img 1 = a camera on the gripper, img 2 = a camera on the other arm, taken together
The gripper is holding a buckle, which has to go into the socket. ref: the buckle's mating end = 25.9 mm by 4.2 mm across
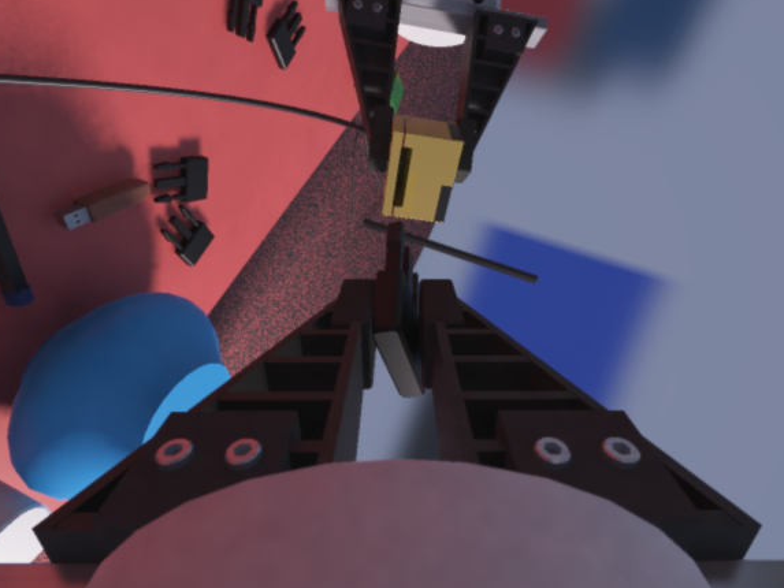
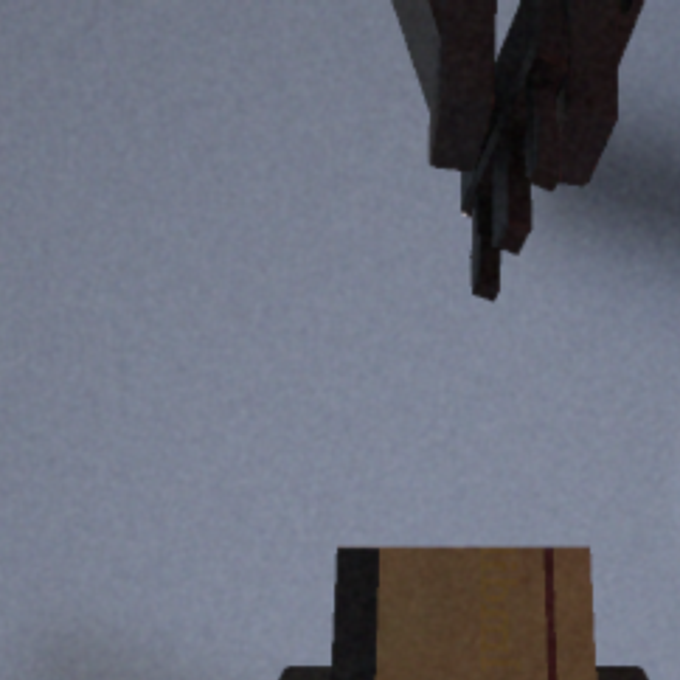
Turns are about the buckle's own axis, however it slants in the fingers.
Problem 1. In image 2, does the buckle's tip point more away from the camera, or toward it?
Toward
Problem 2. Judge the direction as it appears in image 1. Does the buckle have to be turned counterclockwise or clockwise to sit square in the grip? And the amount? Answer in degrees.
Clockwise, 14°
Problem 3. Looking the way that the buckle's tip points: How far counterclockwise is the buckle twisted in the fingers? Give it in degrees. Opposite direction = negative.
14
